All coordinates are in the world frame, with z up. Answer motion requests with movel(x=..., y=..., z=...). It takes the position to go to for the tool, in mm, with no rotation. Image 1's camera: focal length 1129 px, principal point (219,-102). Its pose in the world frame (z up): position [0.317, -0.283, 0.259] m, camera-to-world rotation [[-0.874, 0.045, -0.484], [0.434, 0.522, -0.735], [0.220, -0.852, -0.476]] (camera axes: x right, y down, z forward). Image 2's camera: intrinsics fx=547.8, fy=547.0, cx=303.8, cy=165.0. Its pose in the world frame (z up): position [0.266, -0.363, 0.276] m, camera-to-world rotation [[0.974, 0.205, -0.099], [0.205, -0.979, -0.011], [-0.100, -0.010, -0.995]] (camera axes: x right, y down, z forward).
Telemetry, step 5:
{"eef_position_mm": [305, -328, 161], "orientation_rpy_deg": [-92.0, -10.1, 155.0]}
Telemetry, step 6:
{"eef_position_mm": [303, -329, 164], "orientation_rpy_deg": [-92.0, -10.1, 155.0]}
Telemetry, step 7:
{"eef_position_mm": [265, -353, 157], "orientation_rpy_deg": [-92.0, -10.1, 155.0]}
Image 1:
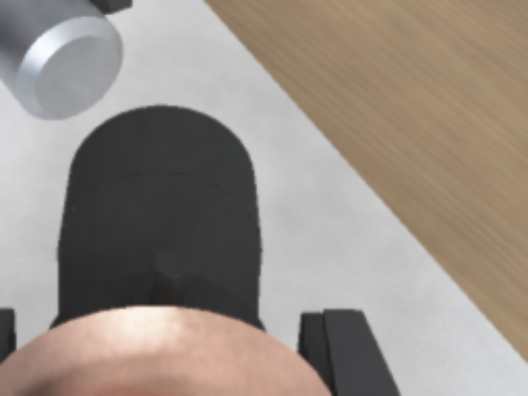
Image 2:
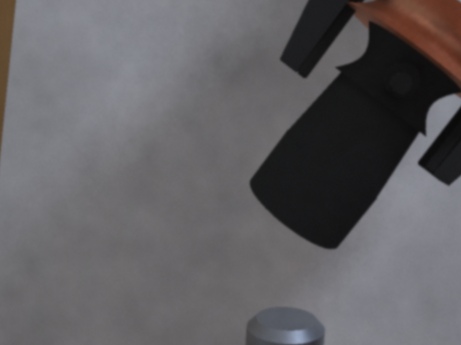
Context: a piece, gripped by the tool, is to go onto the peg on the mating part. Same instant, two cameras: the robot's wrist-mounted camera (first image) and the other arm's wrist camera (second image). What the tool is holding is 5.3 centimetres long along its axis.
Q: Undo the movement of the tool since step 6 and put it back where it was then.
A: movel(x=303, y=-329, z=164)
